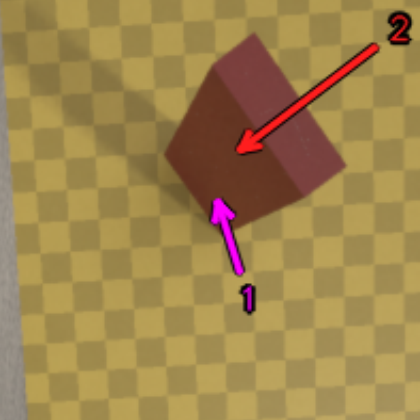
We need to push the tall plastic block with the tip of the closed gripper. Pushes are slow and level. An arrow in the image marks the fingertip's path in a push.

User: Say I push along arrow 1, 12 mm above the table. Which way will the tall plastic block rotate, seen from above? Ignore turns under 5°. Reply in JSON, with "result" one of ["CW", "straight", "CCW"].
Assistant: {"result": "straight"}
